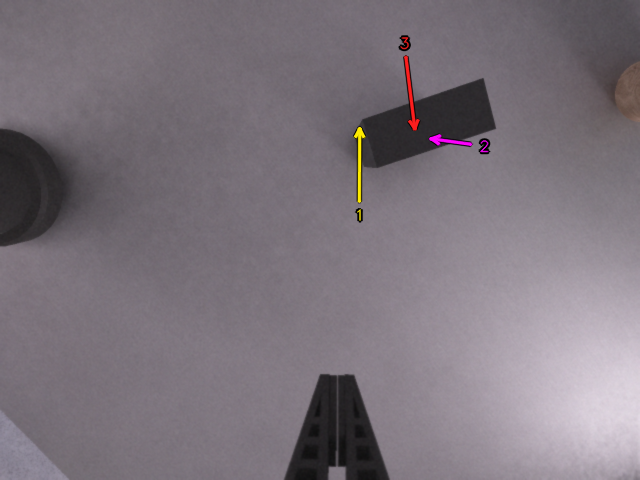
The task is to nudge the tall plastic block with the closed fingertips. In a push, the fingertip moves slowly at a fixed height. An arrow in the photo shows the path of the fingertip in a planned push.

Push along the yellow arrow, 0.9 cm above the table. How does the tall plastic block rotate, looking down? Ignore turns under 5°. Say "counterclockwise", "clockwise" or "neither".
clockwise

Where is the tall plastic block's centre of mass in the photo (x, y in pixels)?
[410, 132]
